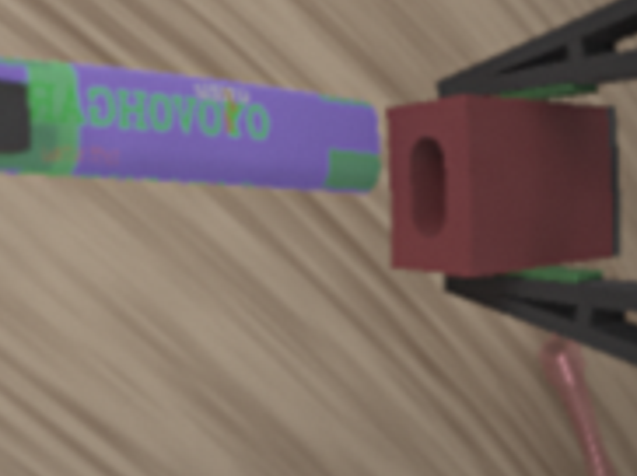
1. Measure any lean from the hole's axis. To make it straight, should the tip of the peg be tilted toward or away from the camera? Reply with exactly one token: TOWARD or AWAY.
TOWARD

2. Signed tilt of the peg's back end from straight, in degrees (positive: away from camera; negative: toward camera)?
-5°

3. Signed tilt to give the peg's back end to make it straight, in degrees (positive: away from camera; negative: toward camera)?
+5°

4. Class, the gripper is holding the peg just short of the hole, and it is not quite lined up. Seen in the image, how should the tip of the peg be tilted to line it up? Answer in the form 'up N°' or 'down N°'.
up 4°

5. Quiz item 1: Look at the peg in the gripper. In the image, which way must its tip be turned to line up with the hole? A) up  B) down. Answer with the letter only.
A

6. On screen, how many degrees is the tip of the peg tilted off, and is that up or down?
4°, down

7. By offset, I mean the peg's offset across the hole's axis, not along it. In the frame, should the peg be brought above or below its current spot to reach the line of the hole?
Below

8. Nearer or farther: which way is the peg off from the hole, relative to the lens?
Farther
